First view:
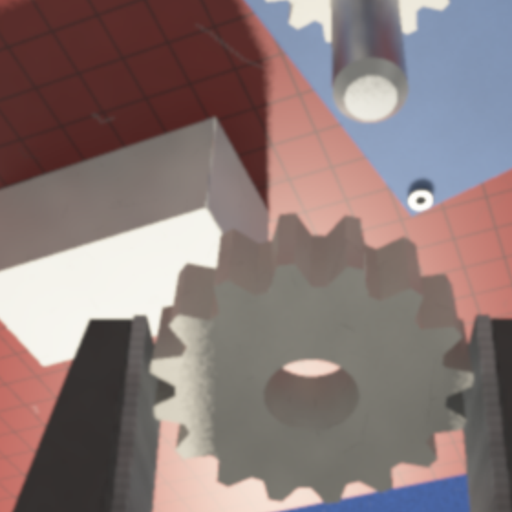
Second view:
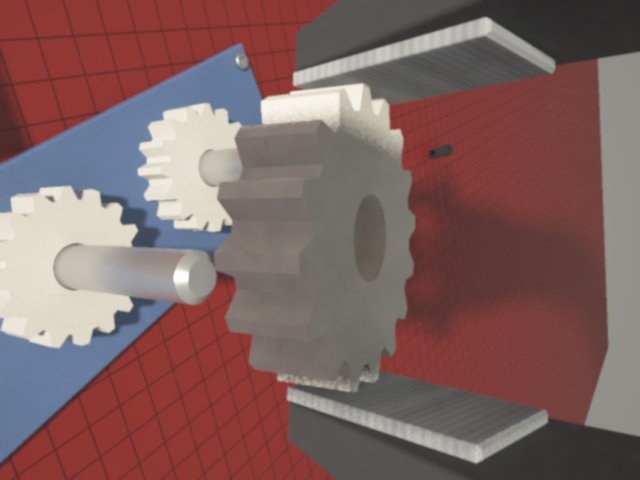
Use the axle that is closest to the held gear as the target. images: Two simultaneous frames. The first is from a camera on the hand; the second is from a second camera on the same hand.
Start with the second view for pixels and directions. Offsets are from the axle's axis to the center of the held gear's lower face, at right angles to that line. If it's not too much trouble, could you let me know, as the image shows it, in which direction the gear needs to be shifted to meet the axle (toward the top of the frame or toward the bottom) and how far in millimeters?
Toward the bottom of the frame, 8.4 mm
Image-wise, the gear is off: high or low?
High
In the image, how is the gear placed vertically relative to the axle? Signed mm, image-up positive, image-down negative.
+8.4 mm
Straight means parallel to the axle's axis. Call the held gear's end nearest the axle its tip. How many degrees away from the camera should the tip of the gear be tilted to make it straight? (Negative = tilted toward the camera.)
9°
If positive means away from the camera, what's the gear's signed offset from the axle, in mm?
-15.1 mm
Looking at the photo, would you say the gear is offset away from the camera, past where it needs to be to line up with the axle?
No
